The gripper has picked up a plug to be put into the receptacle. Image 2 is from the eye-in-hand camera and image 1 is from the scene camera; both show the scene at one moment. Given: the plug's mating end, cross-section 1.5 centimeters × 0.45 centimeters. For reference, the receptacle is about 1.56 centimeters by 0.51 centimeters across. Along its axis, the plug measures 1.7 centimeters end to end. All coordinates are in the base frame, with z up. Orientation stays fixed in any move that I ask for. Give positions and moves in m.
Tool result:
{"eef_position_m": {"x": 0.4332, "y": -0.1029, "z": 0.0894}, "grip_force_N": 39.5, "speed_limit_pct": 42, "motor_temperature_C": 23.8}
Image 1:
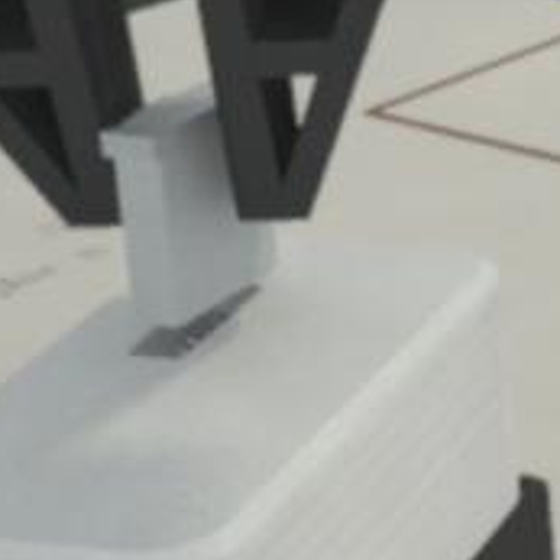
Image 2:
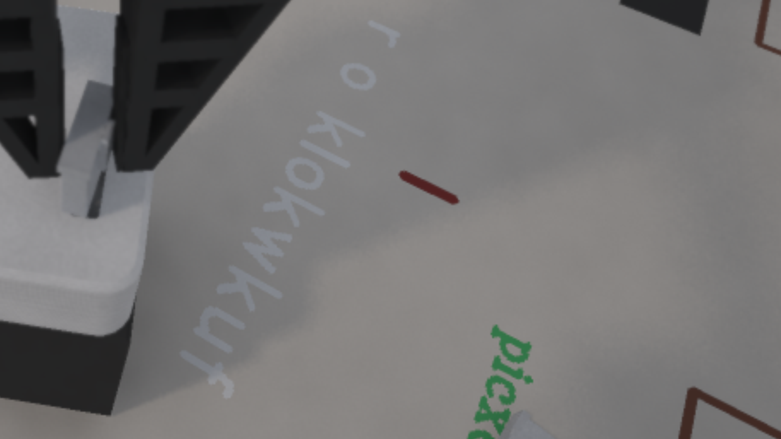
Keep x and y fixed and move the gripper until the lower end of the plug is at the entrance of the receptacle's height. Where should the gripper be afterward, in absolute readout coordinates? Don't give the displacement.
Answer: {"x": 0.4332, "y": -0.1029, "z": 0.0876}
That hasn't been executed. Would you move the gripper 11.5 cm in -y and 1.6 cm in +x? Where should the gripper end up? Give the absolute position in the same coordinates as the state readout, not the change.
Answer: {"x": 0.4492, "y": -0.2179, "z": 0.0894}
